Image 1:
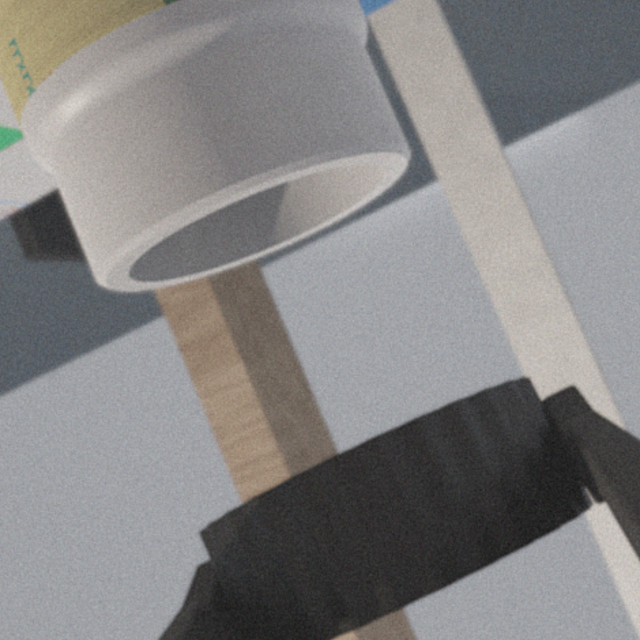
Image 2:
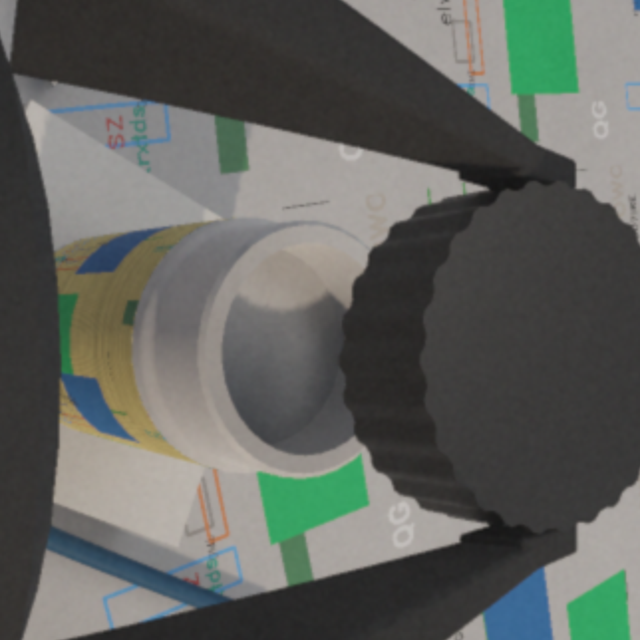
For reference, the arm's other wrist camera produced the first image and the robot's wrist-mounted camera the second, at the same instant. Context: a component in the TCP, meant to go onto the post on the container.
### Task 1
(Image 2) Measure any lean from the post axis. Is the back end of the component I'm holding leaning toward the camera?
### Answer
Yes.
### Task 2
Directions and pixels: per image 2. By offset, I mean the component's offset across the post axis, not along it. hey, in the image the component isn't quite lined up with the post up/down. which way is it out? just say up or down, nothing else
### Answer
up
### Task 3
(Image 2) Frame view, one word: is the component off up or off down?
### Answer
up
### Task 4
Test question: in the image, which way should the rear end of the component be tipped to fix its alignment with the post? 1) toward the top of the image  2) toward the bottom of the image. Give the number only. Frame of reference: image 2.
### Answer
2
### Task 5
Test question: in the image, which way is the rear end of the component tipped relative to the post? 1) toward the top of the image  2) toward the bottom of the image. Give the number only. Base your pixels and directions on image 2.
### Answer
1
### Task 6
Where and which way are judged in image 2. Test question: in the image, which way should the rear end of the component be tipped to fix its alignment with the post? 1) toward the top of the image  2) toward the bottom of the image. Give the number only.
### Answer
2
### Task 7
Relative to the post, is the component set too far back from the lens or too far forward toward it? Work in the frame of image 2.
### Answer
Too far back from the lens, 7 mm.
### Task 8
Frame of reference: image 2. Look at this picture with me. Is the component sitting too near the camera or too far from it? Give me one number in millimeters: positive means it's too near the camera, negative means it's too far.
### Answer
-7 mm
